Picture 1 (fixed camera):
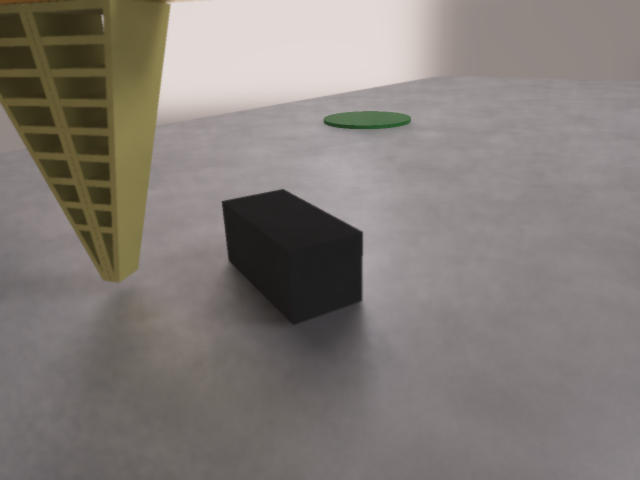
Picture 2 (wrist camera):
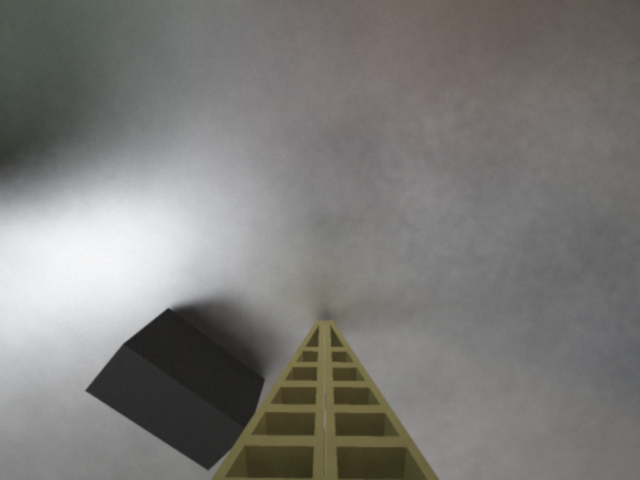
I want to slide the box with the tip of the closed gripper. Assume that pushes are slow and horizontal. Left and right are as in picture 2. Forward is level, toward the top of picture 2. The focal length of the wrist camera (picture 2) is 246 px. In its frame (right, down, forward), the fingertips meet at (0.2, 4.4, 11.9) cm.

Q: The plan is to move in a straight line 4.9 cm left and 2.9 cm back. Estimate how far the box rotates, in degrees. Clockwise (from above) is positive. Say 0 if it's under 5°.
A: 30

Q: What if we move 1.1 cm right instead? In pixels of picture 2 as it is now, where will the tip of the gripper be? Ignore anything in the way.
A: (346, 331)

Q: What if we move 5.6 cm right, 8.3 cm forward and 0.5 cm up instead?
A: (470, 148)

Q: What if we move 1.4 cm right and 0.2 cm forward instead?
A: (354, 329)
